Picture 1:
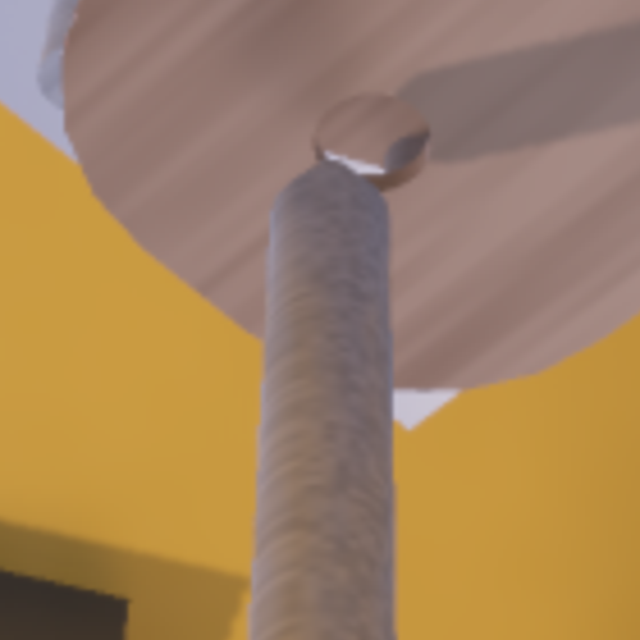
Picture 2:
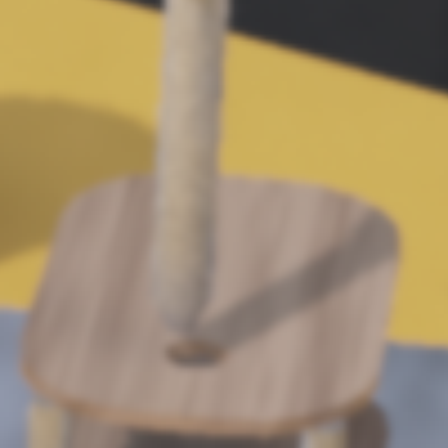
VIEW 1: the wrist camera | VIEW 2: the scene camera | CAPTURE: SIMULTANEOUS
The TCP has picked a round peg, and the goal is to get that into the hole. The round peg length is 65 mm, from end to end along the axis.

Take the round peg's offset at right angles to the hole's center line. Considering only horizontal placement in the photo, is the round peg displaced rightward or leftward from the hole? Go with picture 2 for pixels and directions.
It's displaced leftward.

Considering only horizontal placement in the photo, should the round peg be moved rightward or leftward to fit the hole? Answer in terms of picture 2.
It should be moved rightward.

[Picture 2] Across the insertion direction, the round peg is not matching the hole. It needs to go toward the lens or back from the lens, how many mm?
Back from the lens, 2 mm.
